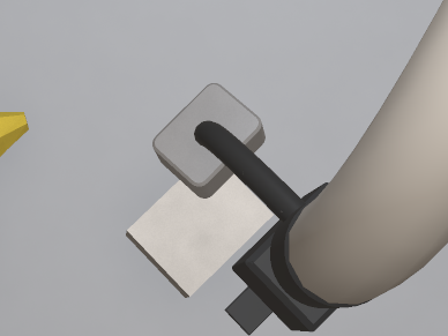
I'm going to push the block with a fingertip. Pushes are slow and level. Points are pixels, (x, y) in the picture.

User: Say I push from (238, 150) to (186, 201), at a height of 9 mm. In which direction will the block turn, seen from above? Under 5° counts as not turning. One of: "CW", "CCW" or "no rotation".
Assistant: CCW
